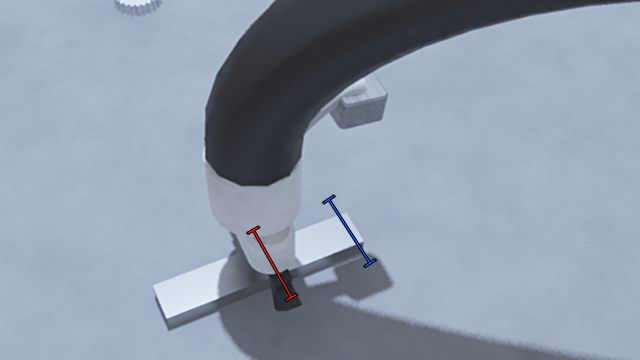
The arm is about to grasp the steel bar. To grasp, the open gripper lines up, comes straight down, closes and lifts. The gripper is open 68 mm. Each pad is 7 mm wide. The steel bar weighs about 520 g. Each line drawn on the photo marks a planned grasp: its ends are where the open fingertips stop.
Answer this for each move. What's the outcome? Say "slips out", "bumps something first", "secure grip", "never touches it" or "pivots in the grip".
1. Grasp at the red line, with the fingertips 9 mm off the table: secure grip
